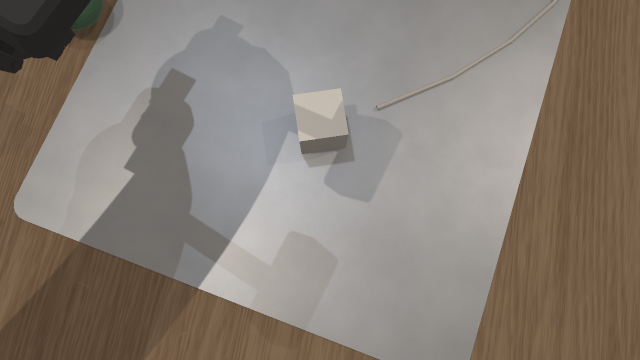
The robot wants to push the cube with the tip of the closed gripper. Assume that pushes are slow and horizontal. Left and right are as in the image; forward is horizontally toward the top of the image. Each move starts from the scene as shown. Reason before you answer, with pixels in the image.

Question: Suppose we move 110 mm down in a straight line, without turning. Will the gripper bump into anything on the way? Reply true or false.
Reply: Path of the gripper's tip: [52, 40] to [140, 112]
Height above the table: 92 mm to -18 mm
After 92 mm, a finger hits the table at [139, 111].
Answer: true

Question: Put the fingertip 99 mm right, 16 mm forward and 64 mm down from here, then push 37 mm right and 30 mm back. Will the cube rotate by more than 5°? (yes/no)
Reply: Center of mass: [320, 122]
Path: [254, 67] to [306, 107]
Looking along the push, its line passes 1 mm right of the center of mass.
That leaves almost no lever to turn it.
Answer: no
